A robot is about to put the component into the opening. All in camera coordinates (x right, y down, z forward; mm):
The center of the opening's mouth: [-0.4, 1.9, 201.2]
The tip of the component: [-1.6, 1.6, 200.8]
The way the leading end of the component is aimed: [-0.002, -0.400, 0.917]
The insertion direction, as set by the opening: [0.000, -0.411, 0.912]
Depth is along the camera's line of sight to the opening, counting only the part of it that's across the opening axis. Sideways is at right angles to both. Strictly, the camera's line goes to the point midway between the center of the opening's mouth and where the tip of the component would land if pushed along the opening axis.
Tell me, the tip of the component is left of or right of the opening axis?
Left
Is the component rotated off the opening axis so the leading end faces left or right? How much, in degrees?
0°
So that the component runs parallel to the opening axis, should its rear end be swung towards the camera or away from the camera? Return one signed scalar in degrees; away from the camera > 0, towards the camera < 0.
1
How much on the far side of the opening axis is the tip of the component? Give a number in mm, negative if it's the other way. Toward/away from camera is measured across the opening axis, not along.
-0.4
